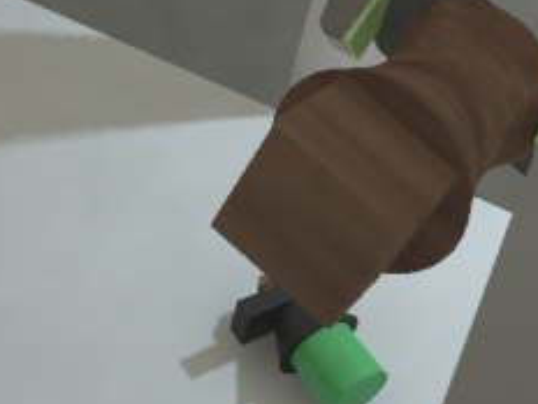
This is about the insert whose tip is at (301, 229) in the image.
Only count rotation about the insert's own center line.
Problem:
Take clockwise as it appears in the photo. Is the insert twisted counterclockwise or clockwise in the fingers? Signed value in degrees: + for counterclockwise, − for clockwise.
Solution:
-15
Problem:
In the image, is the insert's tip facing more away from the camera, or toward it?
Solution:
Toward
